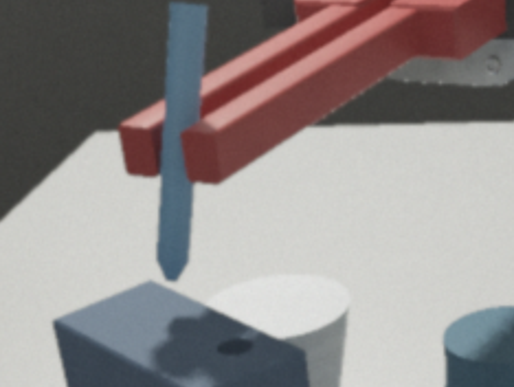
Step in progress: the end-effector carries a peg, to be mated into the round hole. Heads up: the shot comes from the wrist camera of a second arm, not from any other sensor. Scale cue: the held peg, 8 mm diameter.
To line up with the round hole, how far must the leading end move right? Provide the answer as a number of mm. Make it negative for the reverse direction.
12.1
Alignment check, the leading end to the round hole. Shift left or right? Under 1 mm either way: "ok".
right
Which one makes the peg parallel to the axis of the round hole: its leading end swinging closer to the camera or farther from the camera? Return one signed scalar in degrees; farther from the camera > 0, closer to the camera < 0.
13.8
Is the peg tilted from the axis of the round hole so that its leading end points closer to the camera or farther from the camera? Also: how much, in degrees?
13.8° closer
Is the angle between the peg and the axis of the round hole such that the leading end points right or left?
left
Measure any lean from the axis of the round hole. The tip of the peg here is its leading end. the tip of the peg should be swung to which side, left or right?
right
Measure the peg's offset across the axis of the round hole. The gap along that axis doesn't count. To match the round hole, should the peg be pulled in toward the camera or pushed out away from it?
Pulled in
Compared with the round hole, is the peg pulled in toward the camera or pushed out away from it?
Pushed out
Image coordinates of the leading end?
(171, 281)
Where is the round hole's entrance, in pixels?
(235, 346)
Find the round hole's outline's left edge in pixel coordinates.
(217, 349)
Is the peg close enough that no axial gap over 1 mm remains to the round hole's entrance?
no
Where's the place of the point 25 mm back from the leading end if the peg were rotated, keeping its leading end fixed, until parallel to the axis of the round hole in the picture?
(153, 175)
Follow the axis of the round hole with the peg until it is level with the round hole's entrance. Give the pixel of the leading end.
(175, 307)
